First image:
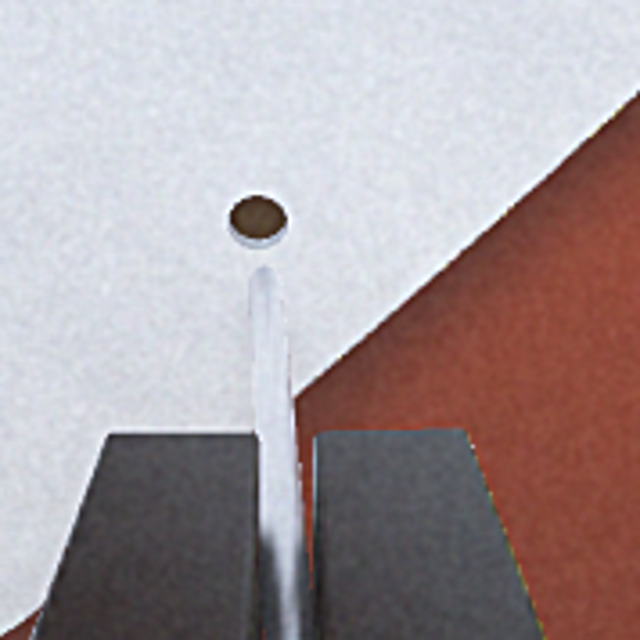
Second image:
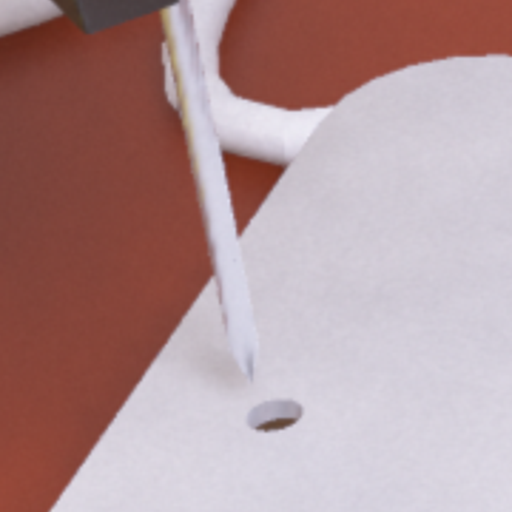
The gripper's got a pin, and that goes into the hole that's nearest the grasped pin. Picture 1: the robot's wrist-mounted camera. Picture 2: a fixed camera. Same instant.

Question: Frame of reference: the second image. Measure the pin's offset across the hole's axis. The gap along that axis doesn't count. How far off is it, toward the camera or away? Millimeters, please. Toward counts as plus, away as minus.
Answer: -3 mm

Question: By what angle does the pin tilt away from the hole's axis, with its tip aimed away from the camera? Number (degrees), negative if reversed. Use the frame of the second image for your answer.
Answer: 7

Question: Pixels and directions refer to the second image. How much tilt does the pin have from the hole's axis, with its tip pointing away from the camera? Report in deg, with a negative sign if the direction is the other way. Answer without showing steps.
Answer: 7

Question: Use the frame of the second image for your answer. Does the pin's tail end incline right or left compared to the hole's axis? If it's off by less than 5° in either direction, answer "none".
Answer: none

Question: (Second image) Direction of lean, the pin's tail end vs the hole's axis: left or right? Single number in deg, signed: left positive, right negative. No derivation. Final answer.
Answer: 0

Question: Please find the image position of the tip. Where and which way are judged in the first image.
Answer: (264, 265)

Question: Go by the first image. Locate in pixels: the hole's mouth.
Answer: (257, 223)

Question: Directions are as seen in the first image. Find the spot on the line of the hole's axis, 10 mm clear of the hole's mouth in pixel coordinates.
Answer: (255, 275)

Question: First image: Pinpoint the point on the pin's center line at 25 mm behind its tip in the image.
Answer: (272, 386)

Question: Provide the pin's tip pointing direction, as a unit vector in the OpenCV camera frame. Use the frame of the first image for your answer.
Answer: [-0.02, -0.21, 0.98]

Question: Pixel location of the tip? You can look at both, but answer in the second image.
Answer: (250, 380)

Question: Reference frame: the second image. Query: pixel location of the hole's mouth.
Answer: (274, 415)

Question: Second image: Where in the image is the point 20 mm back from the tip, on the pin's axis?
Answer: (215, 205)

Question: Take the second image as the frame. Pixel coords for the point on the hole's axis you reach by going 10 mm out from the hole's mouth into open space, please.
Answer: (255, 321)

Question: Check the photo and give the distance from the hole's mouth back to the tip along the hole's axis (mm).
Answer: 2

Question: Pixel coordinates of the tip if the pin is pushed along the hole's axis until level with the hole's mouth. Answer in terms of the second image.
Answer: (255, 403)

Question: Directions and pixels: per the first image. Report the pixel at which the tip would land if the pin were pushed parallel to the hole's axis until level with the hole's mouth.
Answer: (264, 253)

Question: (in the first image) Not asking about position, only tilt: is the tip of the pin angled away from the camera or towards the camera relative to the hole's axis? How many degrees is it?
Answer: 7° away

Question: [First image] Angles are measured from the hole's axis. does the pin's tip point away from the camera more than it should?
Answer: yes
